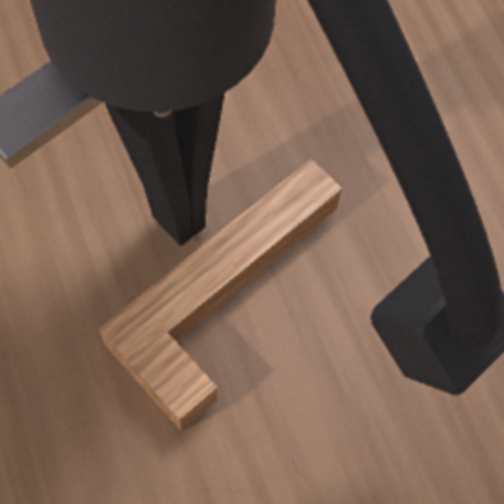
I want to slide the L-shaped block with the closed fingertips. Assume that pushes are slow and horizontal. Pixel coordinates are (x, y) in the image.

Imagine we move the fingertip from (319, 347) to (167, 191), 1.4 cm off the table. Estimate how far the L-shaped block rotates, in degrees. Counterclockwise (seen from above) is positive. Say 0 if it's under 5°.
46
